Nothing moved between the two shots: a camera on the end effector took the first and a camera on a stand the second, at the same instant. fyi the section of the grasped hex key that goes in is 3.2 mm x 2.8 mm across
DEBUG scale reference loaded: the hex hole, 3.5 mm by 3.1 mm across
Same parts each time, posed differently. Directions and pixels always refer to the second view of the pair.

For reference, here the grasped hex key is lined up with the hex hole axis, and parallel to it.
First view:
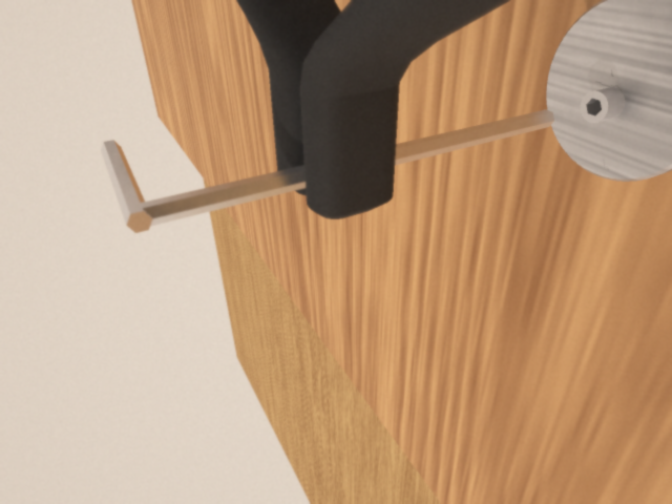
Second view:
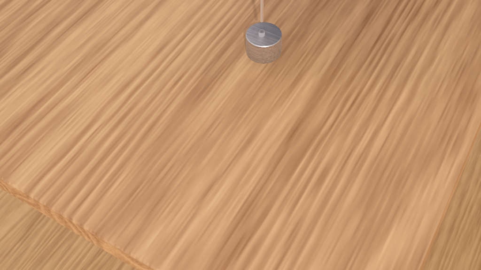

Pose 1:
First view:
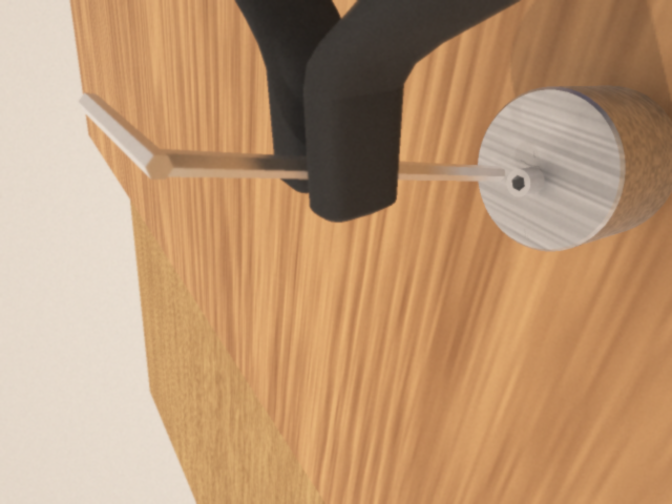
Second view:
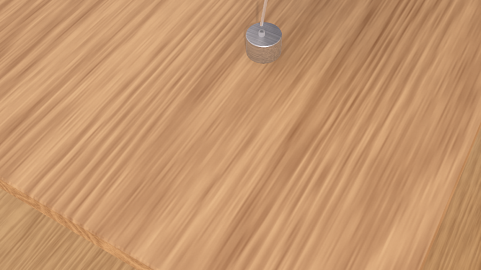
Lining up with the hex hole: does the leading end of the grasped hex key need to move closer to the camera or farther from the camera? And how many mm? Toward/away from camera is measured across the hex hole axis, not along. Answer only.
3 mm closer
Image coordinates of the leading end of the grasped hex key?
[261, 25]
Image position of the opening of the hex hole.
[261, 31]

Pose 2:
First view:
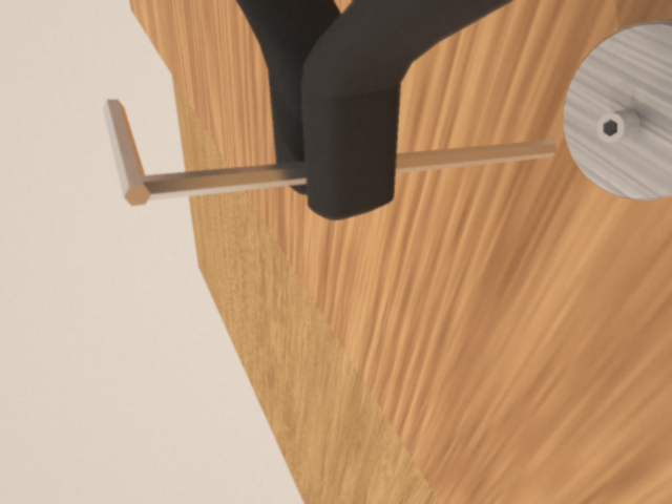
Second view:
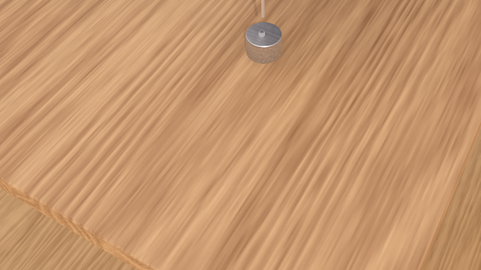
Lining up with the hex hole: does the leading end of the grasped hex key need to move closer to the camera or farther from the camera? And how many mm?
1 mm farther
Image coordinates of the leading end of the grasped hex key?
[262, 16]
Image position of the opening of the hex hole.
[261, 31]

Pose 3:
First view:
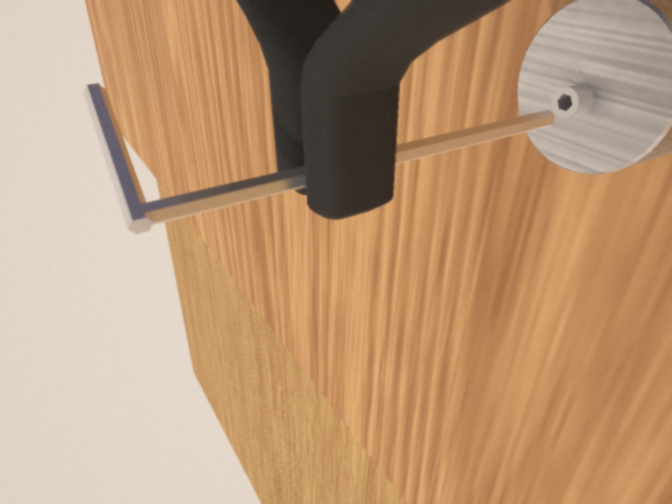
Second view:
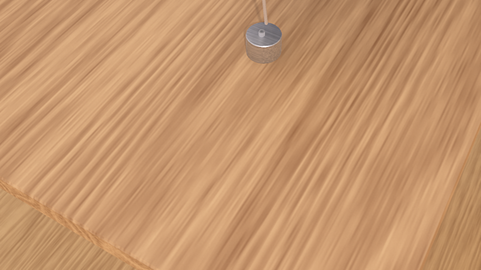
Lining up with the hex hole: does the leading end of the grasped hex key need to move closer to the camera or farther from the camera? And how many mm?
3 mm farther
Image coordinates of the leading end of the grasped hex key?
[266, 23]
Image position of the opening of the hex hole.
[261, 31]
